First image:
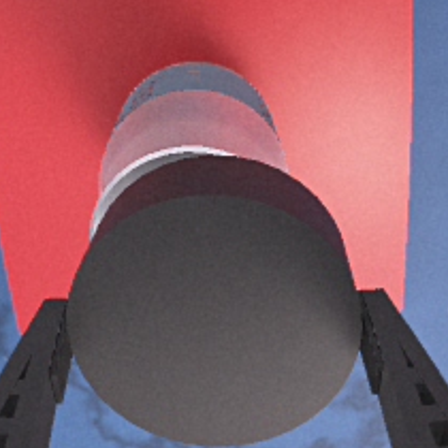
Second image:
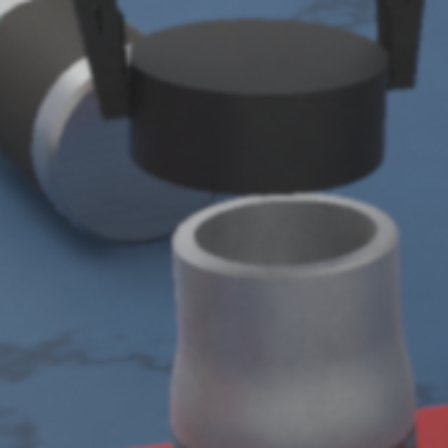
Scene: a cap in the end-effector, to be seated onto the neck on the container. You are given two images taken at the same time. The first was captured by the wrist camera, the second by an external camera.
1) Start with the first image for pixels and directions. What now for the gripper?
Tilt the cap's back end 3.6 degrees right, pivoting on its leading end. Shift the cap 5 mm left and 2 mm to the far side. Then push it straight on.
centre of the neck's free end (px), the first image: [191, 246]
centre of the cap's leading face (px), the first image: [218, 278]
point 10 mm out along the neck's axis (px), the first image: [191, 269]
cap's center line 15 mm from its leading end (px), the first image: [214, 321]
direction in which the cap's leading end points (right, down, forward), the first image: [0.05, -0.37, 0.93]
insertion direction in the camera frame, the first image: [-0.02, -0.38, 0.93]
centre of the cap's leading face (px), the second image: [256, 152]
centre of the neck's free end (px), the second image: [285, 231]
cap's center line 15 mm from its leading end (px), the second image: [257, 75]
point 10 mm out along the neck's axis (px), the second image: [283, 181]
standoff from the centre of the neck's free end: 17 mm
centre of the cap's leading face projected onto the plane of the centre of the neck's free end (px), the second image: [260, 237]
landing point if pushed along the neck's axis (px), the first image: [216, 239]
